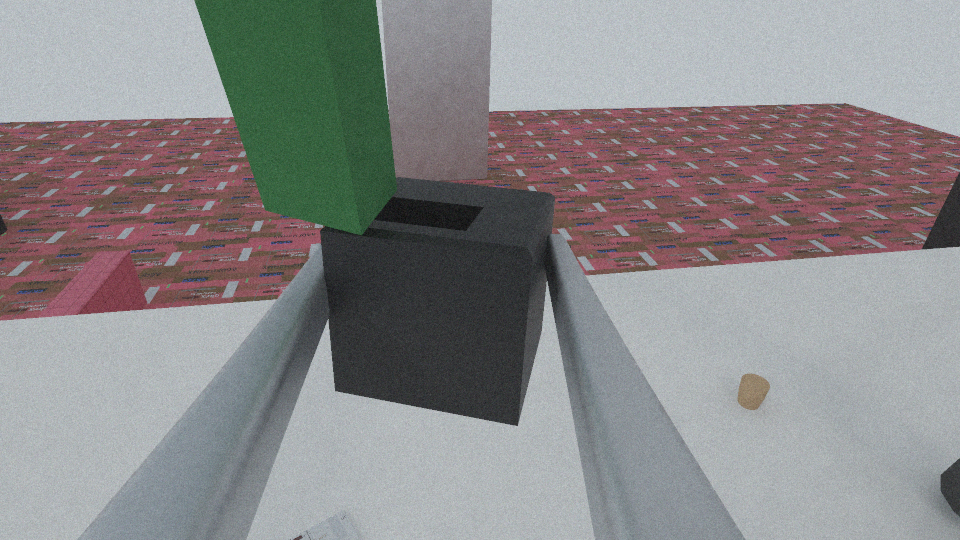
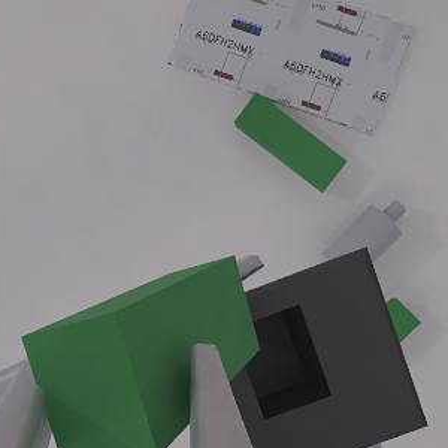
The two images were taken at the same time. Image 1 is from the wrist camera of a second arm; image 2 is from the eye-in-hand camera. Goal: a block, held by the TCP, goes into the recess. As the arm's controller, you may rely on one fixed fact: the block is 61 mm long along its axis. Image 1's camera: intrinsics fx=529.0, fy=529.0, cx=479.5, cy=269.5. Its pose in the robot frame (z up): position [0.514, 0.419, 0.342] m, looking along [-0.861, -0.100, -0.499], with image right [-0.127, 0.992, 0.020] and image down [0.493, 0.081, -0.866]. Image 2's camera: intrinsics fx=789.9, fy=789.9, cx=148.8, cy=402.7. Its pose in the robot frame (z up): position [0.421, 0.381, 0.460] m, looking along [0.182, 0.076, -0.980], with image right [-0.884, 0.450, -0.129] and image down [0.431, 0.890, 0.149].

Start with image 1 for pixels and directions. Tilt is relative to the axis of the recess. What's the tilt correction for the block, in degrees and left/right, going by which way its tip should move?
4° left
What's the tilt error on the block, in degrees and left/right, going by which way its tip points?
4° right
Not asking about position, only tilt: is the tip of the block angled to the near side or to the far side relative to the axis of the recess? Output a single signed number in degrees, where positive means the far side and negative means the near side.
19
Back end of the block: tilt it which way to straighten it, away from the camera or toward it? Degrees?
Away from the camera, 19°
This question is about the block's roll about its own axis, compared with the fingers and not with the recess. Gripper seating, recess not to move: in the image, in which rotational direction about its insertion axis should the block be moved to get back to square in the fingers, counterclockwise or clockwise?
Clockwise
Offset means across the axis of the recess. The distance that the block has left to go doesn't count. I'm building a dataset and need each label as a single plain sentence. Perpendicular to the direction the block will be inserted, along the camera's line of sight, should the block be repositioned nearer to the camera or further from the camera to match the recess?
It should be repositioned further from the camera.
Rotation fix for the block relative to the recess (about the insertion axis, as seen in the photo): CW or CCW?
CCW
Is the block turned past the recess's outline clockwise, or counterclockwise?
clockwise
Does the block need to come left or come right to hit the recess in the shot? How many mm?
Right, 17 mm
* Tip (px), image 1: [333, 200]
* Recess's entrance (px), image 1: [426, 212]
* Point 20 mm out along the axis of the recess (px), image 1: [425, 104]
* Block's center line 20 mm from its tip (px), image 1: [309, 94]
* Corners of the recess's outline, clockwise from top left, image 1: [363, 218], [392, 196], [484, 207], [465, 231]
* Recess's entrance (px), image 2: [281, 362]
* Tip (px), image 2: [214, 311]
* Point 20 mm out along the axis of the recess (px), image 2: [295, 370]
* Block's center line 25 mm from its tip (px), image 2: [175, 337]
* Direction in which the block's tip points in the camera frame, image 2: [0.33, -0.28, 0.90]
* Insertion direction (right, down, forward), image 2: [0.05, -0.12, 0.99]
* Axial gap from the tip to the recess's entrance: 4 mm
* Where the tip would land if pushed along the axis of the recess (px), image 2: [214, 311]
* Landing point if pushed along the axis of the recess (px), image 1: [334, 219]
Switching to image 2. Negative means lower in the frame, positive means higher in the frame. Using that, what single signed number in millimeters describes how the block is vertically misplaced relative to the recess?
+10 mm
